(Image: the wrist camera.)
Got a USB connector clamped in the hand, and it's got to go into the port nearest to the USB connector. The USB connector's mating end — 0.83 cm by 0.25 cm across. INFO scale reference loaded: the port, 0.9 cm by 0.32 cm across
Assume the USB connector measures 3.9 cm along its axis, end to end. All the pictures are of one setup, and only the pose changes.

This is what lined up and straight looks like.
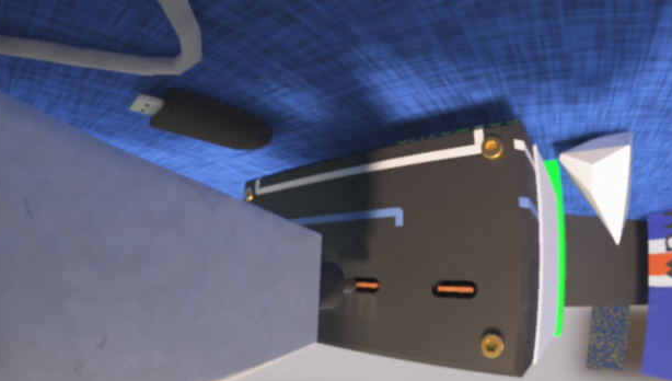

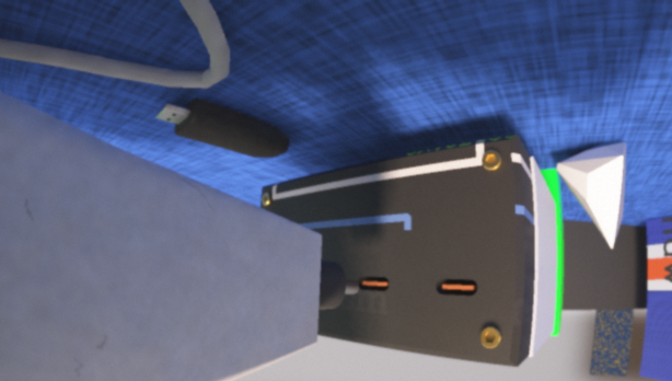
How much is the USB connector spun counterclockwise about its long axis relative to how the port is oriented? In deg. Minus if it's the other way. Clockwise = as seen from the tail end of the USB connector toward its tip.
5

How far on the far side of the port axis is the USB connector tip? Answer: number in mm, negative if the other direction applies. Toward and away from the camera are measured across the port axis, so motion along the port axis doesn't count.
-3

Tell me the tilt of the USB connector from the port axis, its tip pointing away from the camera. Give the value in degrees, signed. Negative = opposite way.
-1
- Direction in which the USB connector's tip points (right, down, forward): [0.71, 0.11, 0.69]
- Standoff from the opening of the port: 14 mm

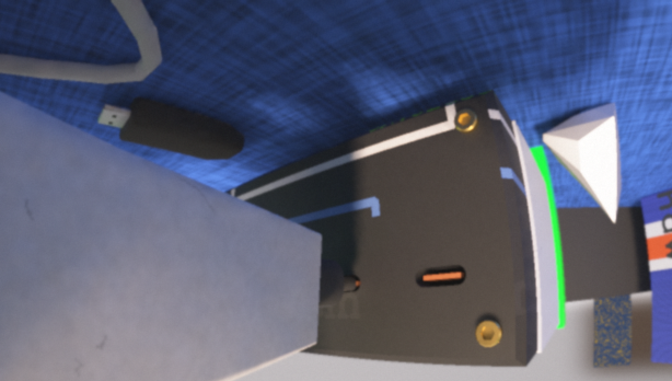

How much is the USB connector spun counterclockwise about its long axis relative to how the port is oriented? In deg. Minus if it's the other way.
0

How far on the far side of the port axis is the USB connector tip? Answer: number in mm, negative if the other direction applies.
0

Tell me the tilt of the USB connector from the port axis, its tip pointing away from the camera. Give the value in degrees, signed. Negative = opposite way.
0
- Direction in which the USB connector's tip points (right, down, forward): [0.69, 0.08, 0.72]
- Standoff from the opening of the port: 0 mm

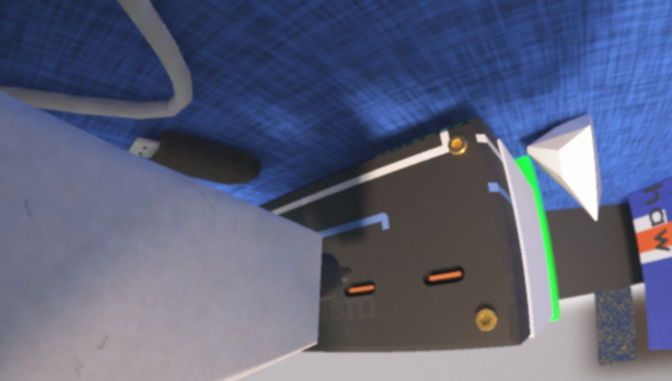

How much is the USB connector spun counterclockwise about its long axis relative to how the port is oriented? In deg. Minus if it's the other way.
-1

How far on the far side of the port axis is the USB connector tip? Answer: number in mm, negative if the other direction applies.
-3

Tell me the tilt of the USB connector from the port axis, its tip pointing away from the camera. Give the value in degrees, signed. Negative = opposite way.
2
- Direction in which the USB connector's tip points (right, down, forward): [0.67, -0.02, 0.75]
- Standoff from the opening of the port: 11 mm

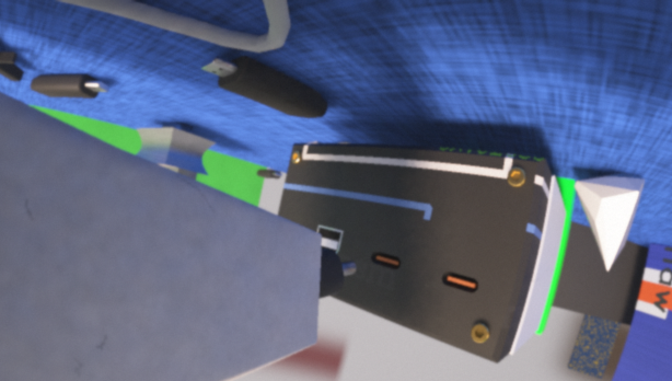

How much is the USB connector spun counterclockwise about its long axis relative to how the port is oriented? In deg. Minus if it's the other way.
23

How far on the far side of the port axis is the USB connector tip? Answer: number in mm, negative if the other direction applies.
-4

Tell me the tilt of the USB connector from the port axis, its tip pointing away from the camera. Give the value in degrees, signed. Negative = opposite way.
1
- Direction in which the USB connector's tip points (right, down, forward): [0.69, -0.09, 0.71]
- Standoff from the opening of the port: 22 mm

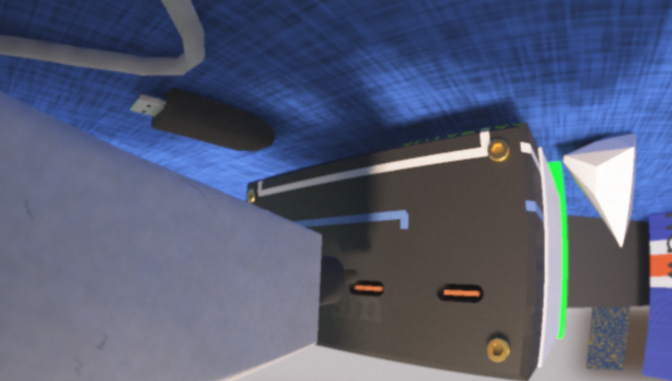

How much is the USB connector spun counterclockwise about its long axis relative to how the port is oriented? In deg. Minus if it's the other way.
0

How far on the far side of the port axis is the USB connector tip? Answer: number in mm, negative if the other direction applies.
1

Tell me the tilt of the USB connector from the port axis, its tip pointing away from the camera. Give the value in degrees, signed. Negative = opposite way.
-1
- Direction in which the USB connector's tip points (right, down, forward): [0.71, -0.03, 0.70]
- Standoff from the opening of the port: 7 mm

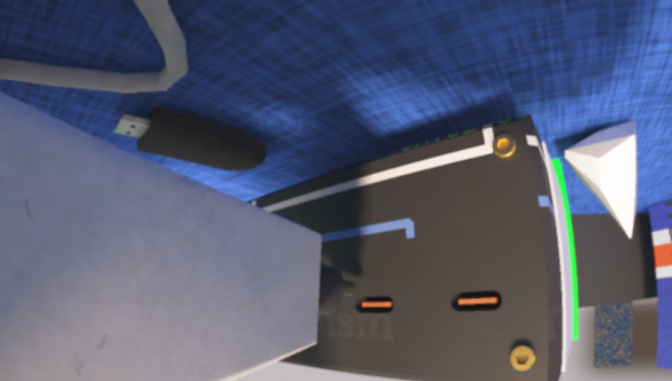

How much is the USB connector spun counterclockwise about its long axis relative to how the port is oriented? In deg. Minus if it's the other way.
-18

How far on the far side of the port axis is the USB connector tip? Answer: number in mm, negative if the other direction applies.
5

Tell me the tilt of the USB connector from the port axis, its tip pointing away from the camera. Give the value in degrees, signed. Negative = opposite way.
0
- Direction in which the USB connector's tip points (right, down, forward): [0.70, 0.08, 0.71]
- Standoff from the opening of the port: 4 mm

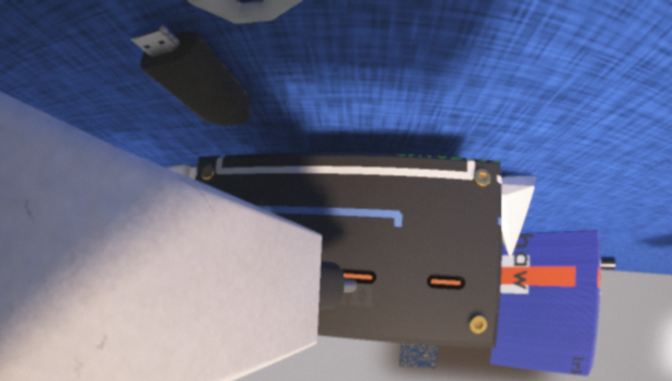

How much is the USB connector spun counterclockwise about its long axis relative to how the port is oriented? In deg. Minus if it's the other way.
1

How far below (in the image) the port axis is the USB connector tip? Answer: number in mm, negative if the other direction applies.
2
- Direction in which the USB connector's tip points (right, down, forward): [0.70, 0.08, 0.71]

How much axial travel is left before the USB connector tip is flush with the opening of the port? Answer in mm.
Unclear from nearly end-on: probably 4 to 15 mm. A side view would help.
